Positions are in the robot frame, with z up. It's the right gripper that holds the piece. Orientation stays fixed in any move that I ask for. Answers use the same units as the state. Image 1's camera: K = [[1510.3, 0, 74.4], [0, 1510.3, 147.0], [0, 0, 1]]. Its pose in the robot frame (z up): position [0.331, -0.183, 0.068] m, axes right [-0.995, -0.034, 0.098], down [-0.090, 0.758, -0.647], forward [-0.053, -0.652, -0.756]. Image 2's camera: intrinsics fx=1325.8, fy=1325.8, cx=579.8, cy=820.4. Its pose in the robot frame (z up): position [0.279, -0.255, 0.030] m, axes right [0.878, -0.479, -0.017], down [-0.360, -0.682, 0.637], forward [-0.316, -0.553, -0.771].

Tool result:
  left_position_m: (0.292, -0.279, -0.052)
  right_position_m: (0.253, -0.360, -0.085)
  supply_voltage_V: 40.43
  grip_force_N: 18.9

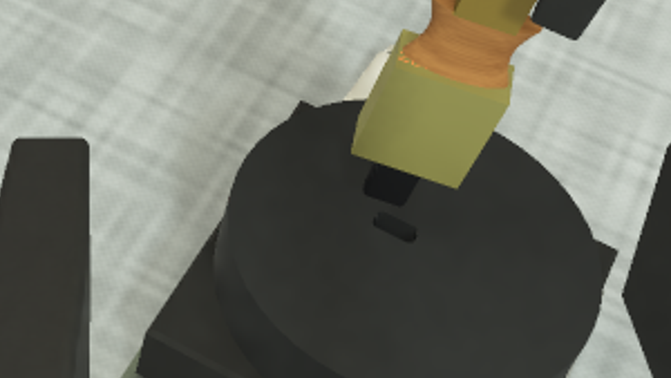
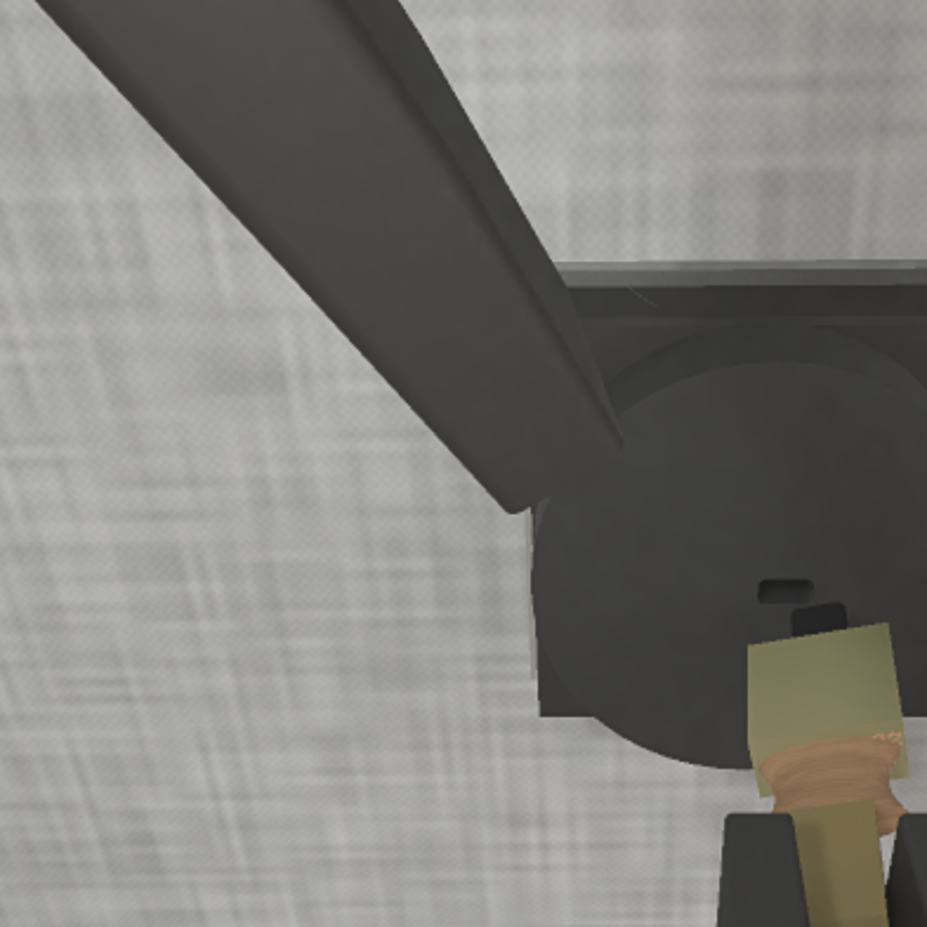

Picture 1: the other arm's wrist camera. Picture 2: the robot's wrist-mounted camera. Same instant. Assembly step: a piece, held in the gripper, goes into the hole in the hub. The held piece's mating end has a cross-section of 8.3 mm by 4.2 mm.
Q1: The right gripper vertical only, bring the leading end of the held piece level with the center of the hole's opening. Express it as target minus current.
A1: (0.000, 0.000, -0.007)
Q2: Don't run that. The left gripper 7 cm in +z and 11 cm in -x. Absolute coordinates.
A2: (0.182, -0.279, 0.018)
